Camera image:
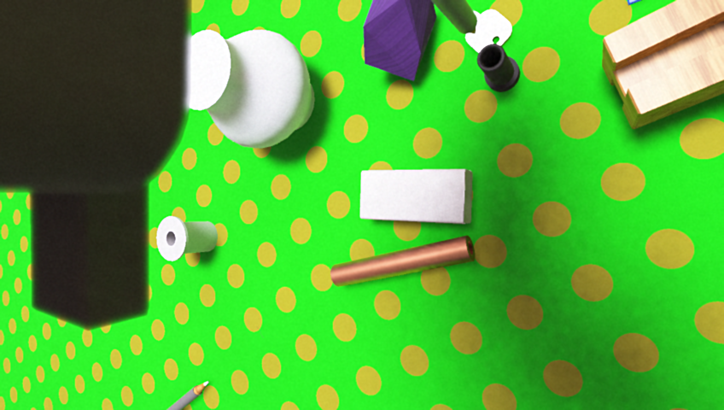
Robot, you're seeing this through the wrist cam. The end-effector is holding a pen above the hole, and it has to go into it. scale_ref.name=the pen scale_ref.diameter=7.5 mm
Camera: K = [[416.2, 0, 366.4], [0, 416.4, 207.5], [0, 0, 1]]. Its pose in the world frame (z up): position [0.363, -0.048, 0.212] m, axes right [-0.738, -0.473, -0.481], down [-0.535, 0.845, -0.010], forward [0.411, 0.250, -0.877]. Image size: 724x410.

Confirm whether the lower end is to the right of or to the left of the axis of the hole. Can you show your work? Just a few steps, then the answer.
Lower end at (475, 33), hole at (490, 57)
Gap along the axis ≈ 29.9 mm
Pushed straight in, it lands at (492, 59)
Its miss has a component of 1.9 px right
Scale that way ≈ 2.38 px/mm
Offset = 1.9 / 2.38 = 0.8 mm
Answer: Right
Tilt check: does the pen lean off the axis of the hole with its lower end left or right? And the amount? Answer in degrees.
2 degrees left
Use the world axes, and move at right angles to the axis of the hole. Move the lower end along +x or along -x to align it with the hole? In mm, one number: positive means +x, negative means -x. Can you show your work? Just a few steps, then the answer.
Move right ≈ -0.8 mm, along [-0.84, -0.54, 0.00]
Move toward the bottom of the picture ≈ -1.1 mm, along [-0.54, 0.84, 0.00]
x: -0.8 × -0.84 + -1.1 × -0.54 = 1.3 mm
Answer: +1.3
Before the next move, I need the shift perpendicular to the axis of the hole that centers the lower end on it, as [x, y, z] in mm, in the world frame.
[1.2, -0.5, 0.0]
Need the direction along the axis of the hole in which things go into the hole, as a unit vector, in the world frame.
[0.00, 0.00, -1.00]
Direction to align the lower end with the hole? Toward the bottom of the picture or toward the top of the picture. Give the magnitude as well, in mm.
1.1 mm up
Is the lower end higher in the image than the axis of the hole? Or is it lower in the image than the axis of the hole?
Lower
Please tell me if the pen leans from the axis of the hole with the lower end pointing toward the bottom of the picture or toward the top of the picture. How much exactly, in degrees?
7 degrees up
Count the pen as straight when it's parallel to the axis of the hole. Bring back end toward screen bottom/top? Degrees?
Toward screen top, 7°
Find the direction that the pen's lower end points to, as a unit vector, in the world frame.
[0.10, -0.08, -0.99]
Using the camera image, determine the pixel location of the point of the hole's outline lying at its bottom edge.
(490, 67)
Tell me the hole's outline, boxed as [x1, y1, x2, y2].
[480, 47, 500, 67]
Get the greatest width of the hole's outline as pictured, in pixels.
22
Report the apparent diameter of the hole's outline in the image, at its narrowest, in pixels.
18
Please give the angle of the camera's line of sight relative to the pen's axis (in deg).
20
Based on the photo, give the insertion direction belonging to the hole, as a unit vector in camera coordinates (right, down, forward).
[0.48, 0.01, 0.88]
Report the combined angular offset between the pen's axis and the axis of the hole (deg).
7
